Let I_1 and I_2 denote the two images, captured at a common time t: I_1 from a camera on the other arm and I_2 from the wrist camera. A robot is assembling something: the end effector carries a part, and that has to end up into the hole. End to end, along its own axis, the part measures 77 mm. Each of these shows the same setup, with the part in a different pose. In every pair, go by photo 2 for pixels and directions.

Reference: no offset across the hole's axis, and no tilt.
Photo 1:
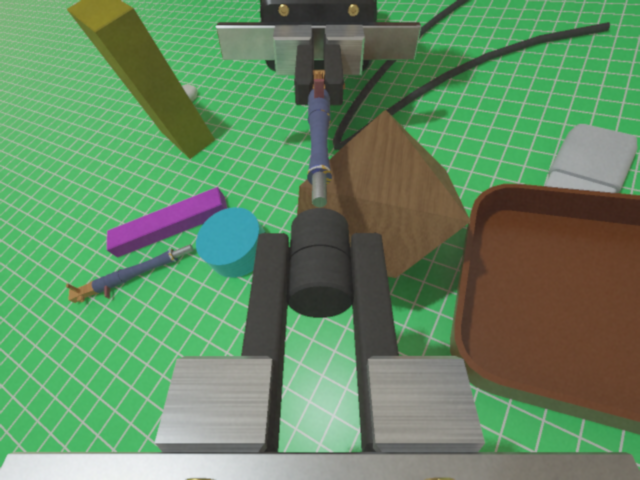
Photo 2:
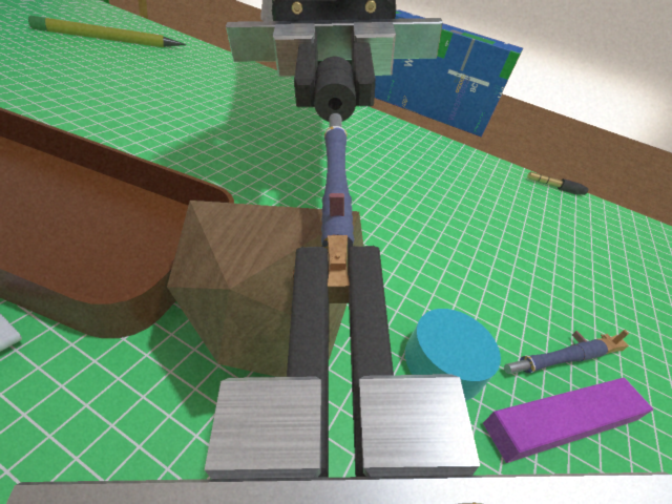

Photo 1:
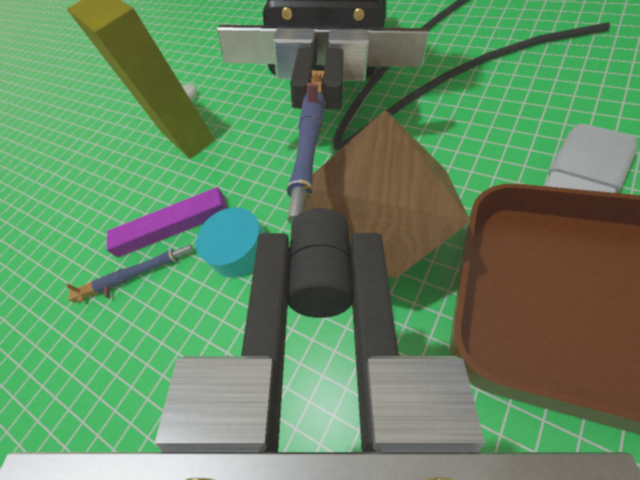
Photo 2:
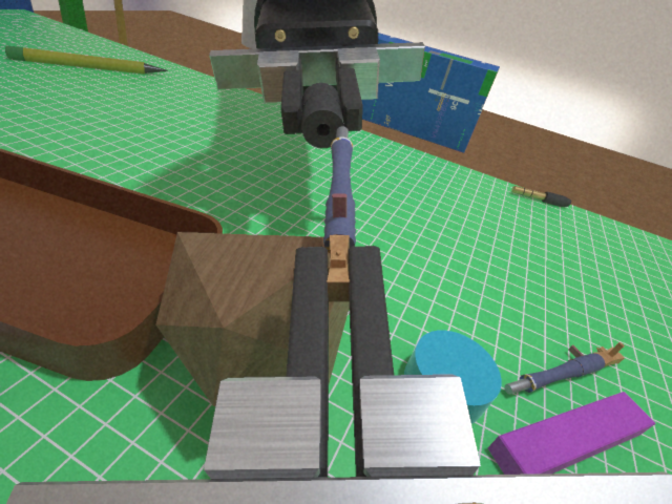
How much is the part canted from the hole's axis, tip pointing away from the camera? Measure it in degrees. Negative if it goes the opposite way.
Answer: 2.8
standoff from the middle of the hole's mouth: 2.7 mm

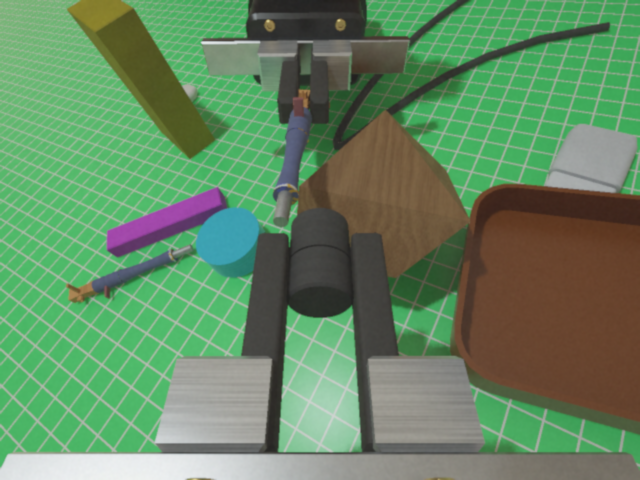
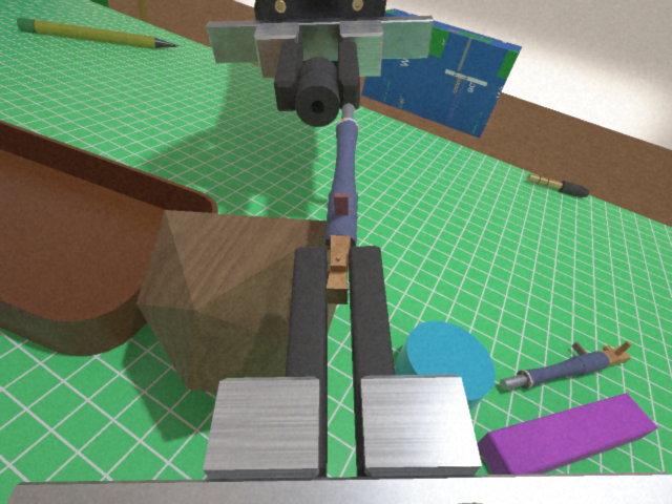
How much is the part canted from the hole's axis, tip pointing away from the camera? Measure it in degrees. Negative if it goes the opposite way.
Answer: -3.5
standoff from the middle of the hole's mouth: 2.3 mm

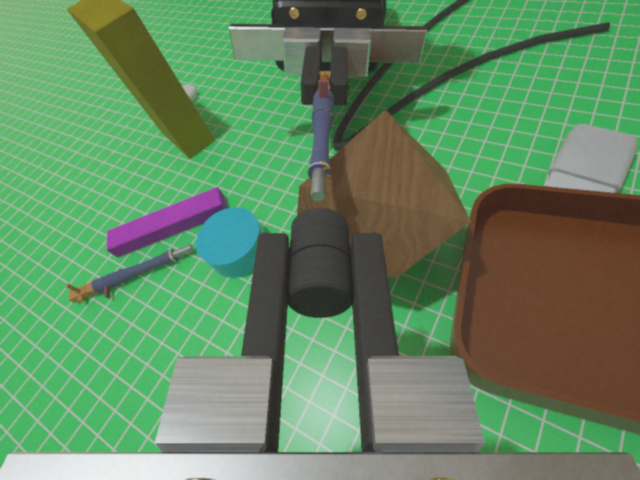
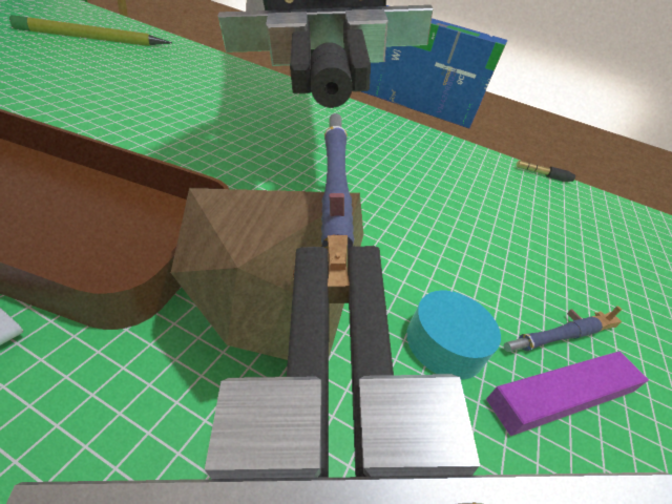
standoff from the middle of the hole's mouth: 16.5 mm
